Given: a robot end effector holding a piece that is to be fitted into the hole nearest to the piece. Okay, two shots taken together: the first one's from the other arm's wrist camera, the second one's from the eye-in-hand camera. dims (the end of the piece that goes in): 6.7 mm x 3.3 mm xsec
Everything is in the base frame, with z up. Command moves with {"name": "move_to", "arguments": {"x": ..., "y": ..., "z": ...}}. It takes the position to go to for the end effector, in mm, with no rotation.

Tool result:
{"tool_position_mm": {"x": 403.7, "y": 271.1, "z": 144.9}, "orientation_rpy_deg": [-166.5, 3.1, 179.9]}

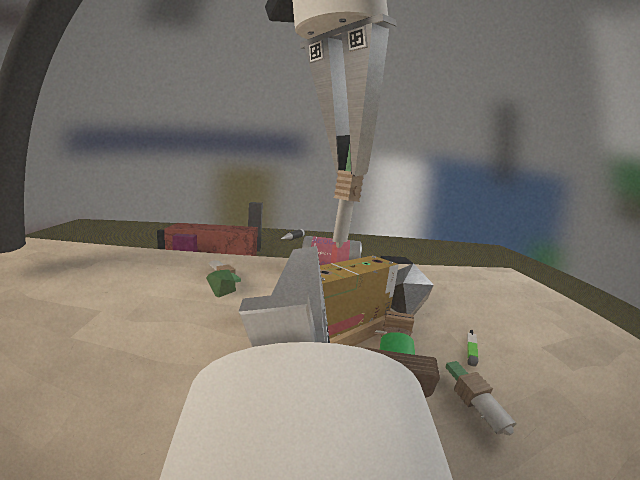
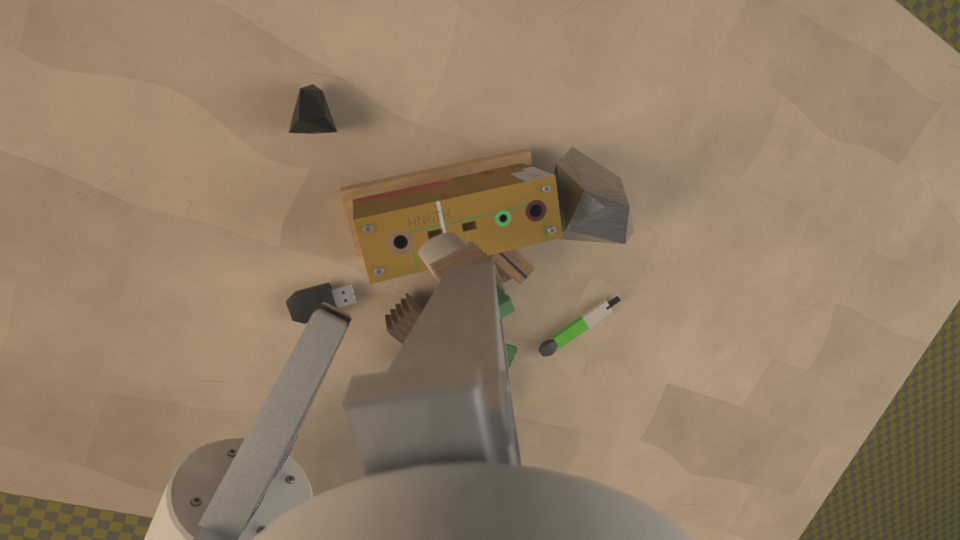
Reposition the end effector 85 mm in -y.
{"name": "move_to", "arguments": {"x": 403.7, "y": 186.1, "z": 144.9}}
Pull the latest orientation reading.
[-166.5, 3.1, 179.9]
